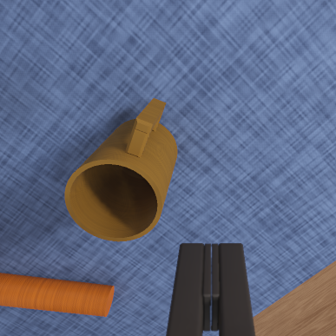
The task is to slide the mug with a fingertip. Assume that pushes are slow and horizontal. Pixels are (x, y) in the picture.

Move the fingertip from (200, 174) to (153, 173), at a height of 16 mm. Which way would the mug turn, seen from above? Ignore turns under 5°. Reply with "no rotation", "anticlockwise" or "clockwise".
clockwise
